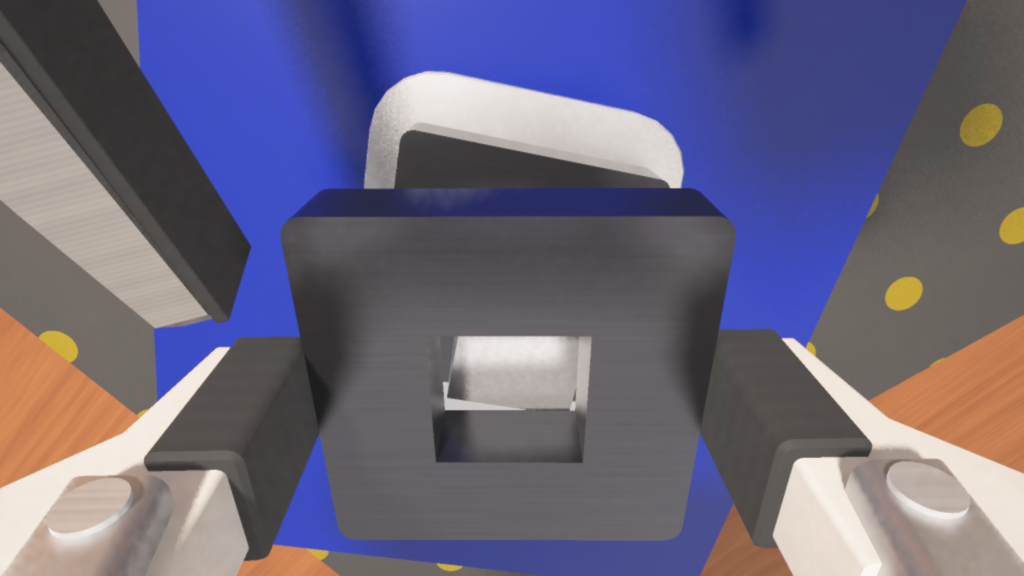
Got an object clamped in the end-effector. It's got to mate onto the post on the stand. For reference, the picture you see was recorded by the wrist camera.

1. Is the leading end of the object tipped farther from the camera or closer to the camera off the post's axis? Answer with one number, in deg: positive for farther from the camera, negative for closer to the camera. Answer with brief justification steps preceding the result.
If it were straight, the object would be seen about 30° from end-on
It's seen about 33° from end-on
Its back end leans 33 - 30 = 3° farther from the camera, so its leading end points closer to the camera
Answer: -3
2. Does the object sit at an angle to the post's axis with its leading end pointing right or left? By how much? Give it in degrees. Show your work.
Leading end at (509, 355)
10 mm back along its center line: (508, 407)
If it were straight, that would be at (512, 403)
The difference has a component of 4.3 px left
At about 9.53 px/mm, that's 4.3 / 9.53 = 0.5 mm
Its back end leans asin(0.5 / 10) = 3° that way, so its leading end points right
Answer: Right, 3°
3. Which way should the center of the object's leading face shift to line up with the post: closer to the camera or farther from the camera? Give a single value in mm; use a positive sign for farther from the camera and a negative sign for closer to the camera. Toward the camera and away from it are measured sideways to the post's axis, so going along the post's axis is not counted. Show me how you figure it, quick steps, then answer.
Leading end at (509, 355), post at (520, 354)
Gap along the axis ≈ 2.0 mm
Pushed straight on, it lands at (509, 347)
Its miss has a component of 7.7 px closer to the camera
Scale that way ≈ 6.99 px/mm
Offset = 7.7 / 6.99 = 1.1 mm
Answer: 1.1
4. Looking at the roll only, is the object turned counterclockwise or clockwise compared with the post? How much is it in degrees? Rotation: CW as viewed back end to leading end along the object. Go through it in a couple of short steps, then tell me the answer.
Across its leading end, its midline runs from (337, 355) to (682, 355)
Matched to the post, that would run from (336, 325) to (674, 384)
So it's rolled about 12° counterclockwise
Answer: Counterclockwise, 12°
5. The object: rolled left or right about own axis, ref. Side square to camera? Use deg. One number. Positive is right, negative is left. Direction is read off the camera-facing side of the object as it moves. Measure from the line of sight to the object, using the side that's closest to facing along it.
-1
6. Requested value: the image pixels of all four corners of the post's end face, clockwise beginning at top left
(467, 284), (599, 307), (567, 415), (446, 398)
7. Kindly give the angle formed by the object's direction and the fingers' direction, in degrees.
2°
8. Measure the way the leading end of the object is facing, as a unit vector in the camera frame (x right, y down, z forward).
[0.01, -0.44, 0.90]
